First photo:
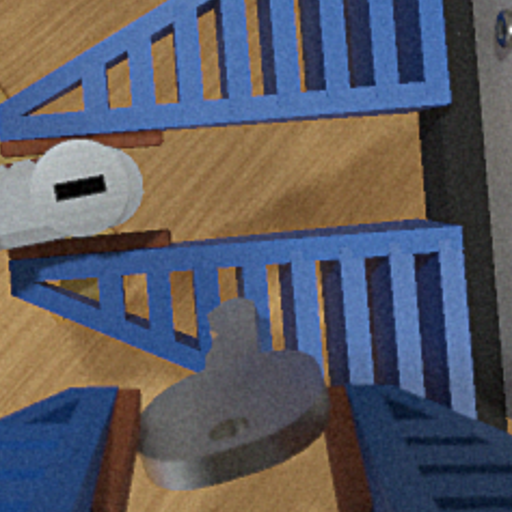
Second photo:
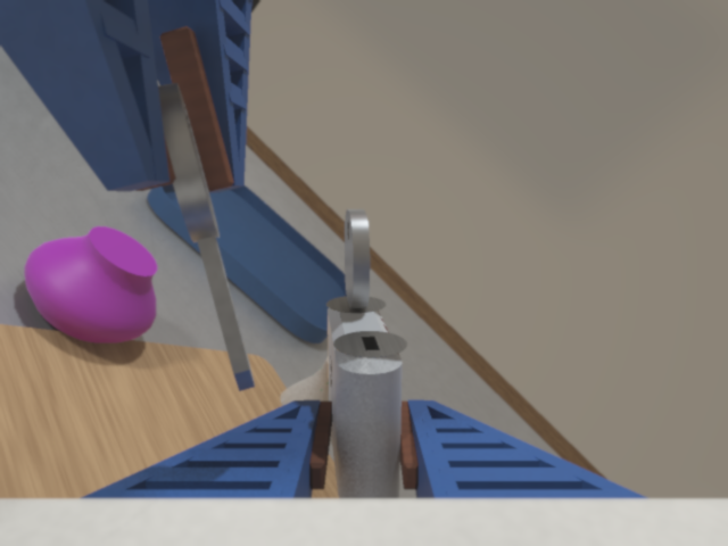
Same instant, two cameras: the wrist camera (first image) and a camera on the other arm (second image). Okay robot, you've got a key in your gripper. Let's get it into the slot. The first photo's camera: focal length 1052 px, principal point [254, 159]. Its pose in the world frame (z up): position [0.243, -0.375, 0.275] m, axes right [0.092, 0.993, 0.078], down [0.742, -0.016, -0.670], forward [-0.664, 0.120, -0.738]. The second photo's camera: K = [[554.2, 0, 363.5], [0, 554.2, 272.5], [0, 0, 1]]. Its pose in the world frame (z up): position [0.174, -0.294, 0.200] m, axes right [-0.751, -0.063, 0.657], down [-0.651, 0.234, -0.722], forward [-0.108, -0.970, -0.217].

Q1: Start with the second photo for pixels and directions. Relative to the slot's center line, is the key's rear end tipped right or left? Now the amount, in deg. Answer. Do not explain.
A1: 13° left
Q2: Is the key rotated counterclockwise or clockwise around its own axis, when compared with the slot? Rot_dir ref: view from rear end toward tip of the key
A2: counterclockwise
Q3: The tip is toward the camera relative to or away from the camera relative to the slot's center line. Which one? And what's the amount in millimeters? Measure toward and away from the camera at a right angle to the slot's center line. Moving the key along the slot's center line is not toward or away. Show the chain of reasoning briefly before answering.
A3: Tip at [247, 387], slot at [370, 343]
Gap along the axis ≈ 0.5 mm
Pushed straight in, it lands at [247, 390]
Its miss has a component of 42.8 px toward the camera
Scale that way ≈ 2.62 px/mm
Offset = 42.8 / 2.62 = 16.3 mm
Answer: 16.3 mm toward
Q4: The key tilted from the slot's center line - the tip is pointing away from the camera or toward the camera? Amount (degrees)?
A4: 8° toward
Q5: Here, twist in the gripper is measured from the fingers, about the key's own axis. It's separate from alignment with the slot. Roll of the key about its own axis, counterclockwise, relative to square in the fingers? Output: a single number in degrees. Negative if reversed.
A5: 18
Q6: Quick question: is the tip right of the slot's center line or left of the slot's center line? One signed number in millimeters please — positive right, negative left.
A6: -18.4
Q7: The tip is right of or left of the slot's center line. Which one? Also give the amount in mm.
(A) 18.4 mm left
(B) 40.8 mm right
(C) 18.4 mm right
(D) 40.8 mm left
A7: A
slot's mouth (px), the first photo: [80, 188]
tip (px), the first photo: [232, 307]
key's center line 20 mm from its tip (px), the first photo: [233, 372]
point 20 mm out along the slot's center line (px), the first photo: [71, 189]
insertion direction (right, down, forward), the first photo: [-0.12, 0.02, 0.99]
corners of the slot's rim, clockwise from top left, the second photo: [361, 337], [374, 336], [380, 350], [365, 350]
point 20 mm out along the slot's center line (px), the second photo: [371, 224]
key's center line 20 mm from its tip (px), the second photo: [208, 242]
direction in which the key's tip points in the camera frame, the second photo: [0.23, 0.97, 0.12]
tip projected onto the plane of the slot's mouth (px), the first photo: [232, 306]
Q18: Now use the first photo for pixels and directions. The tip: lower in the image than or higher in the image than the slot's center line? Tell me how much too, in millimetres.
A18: 15.3 mm lower
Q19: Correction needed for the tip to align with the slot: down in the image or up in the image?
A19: up
